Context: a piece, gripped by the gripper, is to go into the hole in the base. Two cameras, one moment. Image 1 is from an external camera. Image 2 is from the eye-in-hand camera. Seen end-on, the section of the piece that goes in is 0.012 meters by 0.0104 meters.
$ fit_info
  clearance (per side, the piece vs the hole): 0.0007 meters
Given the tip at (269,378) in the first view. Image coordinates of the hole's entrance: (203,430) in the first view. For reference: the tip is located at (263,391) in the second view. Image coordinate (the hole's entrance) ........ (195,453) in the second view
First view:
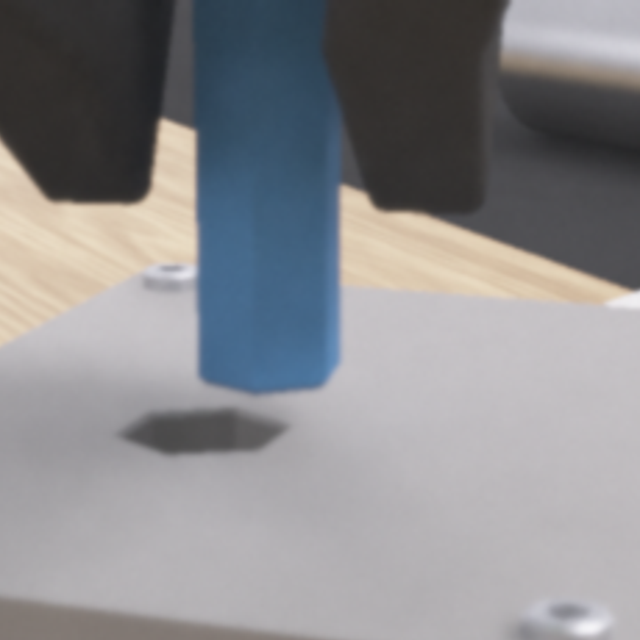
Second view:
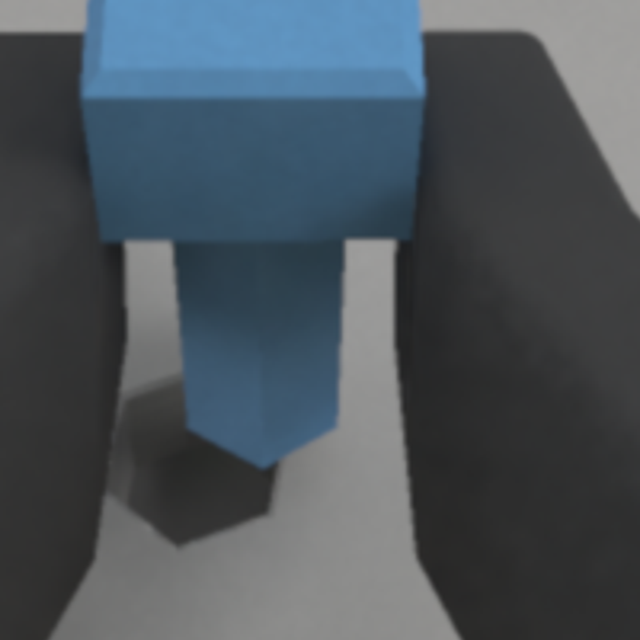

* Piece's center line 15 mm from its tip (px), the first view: (268,192)
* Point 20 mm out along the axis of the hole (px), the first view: (199,182)
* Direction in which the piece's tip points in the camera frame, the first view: [0.02, 0.93, 0.37]
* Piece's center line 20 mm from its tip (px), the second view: (260,254)
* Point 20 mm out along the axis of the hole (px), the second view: (184,324)
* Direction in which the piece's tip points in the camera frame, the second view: [-0.01, 0.60, 0.80]
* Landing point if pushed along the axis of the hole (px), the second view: (263,414)
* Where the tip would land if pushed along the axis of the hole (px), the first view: (269,423)
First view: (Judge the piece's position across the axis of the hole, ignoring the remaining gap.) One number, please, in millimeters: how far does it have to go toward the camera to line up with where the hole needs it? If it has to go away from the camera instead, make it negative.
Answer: +1.8 mm
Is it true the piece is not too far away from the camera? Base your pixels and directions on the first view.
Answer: No
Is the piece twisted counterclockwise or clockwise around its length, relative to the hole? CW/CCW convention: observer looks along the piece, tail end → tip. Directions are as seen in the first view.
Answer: Counterclockwise
